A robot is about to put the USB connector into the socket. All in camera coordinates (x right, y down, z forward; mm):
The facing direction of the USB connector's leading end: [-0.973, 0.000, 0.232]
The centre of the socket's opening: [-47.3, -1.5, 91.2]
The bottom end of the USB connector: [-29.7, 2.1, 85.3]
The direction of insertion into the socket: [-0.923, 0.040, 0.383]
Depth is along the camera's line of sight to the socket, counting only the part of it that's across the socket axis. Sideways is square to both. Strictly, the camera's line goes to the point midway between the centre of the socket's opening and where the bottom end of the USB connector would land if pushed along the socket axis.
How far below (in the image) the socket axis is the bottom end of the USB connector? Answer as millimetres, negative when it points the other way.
4

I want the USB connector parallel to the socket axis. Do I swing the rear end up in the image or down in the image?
up

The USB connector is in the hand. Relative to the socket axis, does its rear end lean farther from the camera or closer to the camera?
farther

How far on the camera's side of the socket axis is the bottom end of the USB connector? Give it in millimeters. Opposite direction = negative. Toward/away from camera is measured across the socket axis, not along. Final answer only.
-1
